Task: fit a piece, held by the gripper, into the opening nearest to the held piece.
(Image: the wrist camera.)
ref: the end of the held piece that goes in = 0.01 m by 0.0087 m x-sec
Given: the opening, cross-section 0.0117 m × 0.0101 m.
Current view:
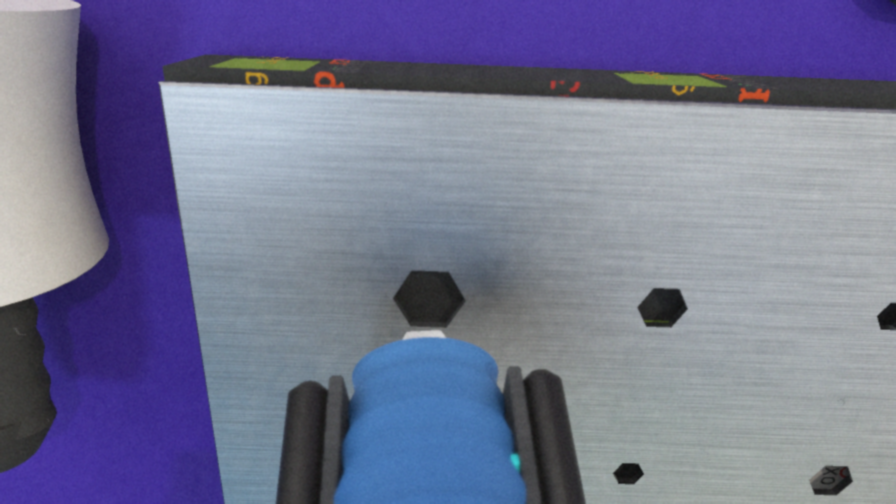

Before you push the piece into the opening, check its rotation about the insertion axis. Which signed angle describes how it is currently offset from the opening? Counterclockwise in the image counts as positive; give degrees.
+3.2°
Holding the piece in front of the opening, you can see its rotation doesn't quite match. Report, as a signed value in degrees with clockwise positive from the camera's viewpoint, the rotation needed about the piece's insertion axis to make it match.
+3.2 degrees
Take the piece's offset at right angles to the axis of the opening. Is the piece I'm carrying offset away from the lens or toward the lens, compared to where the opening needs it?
It's offset away from the lens.
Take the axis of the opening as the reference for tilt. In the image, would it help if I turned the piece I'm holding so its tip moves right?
Yes
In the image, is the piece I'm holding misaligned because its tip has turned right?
No
